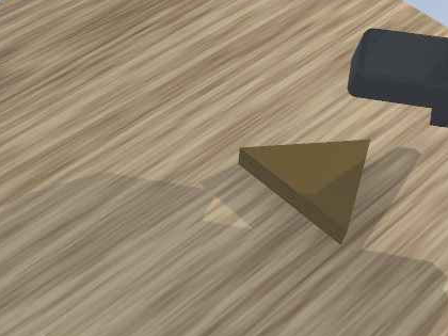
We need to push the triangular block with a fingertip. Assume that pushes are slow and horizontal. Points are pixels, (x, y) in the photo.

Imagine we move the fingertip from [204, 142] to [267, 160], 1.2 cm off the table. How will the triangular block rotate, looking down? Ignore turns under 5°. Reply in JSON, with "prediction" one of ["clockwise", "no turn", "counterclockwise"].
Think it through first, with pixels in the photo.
In the photo, it goes mostly right.
The center of mass is at [315, 178].
The push's line passes through the center of mass.
Pushing right, through the center of mass, slides it with almost no turn.
Answer: {"prediction": "no turn"}
